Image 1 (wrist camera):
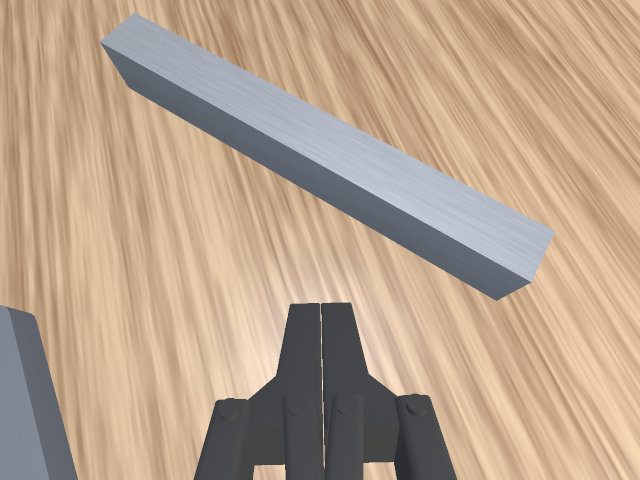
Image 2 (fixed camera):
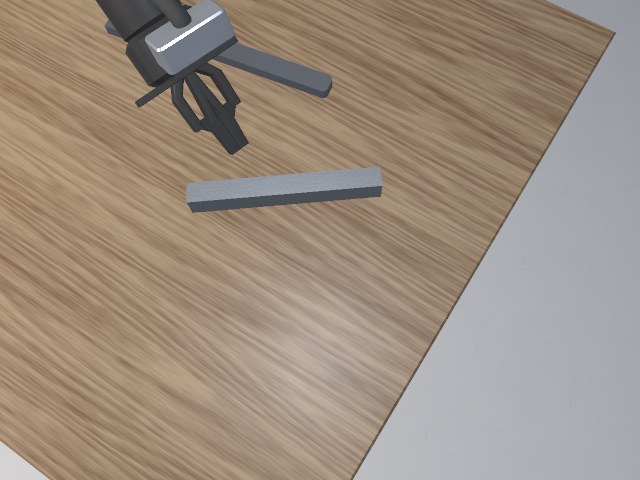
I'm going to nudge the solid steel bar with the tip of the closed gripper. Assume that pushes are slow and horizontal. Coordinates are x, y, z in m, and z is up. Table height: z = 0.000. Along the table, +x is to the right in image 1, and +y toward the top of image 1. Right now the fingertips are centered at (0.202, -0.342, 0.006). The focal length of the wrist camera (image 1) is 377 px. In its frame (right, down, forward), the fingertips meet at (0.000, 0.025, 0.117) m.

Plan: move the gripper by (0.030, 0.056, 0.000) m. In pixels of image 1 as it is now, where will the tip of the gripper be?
(403, 165)

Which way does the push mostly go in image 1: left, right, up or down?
up

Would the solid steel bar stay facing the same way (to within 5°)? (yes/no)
no
